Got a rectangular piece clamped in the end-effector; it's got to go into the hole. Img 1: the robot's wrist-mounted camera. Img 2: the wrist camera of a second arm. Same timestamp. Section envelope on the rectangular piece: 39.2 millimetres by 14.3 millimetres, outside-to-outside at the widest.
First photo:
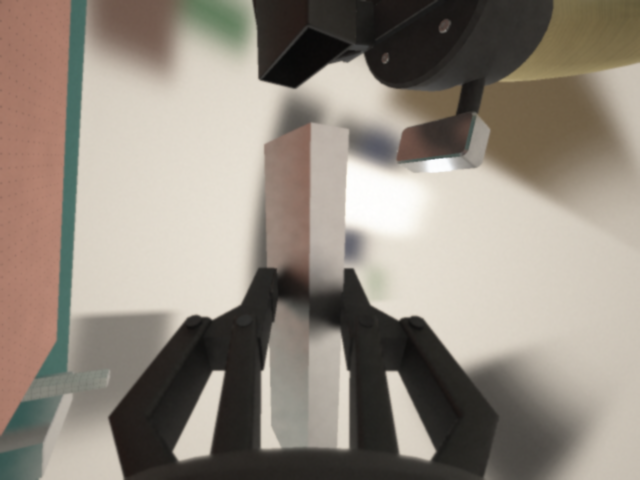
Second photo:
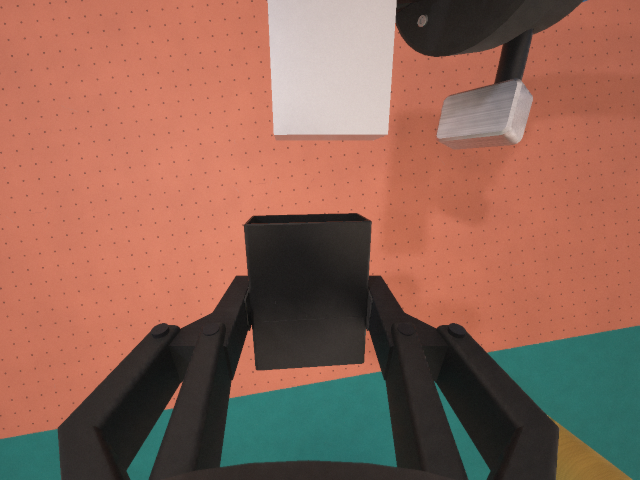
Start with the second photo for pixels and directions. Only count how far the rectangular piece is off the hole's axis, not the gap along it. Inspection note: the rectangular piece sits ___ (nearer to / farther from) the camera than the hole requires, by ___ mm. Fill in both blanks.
Farther from, 5 mm

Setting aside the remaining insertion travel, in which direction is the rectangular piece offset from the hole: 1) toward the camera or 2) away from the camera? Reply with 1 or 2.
2

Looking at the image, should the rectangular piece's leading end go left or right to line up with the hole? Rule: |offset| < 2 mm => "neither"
left

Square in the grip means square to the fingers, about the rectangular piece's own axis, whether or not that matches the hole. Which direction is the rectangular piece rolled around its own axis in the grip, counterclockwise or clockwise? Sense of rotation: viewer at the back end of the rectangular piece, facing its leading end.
clockwise
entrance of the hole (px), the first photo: (300, 64)
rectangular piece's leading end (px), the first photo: (300, 137)
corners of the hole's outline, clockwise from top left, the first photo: (308, 27), (352, 44), (294, 88), (260, 80)
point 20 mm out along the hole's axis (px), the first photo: (300, 119)
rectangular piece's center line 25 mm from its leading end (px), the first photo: (300, 204)
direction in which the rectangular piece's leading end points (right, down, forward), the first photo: [0.01, -0.98, -0.19]
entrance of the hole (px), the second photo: (307, 218)
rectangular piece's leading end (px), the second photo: (328, 137)
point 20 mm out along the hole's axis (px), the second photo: (306, 162)
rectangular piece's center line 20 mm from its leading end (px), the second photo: (329, 75)
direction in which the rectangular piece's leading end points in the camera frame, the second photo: [0.01, 0.97, 0.26]
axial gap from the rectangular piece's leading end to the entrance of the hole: 29 mm
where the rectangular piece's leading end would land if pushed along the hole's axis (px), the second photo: (328, 215)
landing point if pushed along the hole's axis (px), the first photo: (300, 50)

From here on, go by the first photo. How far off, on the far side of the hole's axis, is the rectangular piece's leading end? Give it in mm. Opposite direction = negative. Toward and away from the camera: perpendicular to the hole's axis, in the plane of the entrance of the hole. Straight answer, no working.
-10

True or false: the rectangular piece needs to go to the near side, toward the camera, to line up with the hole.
False
